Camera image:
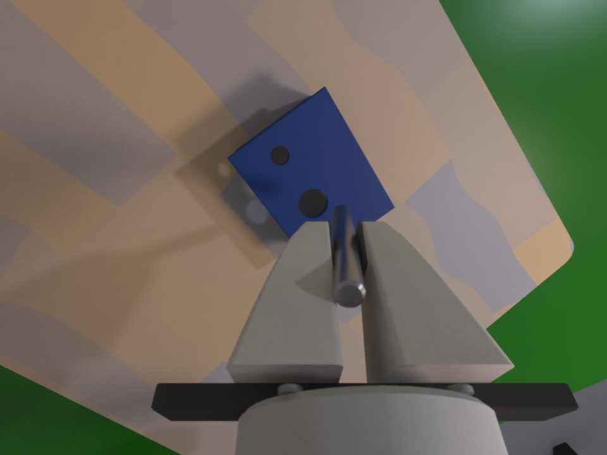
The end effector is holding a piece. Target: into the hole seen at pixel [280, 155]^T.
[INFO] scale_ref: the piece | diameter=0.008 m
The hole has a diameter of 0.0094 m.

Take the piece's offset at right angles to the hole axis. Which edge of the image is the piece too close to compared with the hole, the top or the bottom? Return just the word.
bottom

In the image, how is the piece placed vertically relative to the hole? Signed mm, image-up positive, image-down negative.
-22.5 mm

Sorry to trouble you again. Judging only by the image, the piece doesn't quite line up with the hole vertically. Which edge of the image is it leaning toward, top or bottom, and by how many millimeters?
Bottom, 22.5 mm

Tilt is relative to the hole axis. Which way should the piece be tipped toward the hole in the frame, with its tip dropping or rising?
rising

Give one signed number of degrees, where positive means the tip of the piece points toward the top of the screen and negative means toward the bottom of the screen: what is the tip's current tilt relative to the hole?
-2

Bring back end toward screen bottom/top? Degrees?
Toward screen bottom, 2°

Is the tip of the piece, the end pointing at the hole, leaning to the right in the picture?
Yes

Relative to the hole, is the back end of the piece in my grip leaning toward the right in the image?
No

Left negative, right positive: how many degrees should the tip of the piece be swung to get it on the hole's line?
-16°

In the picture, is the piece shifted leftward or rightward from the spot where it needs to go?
It's shifted rightward.

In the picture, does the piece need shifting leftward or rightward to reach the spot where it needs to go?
It needs shifting leftward.
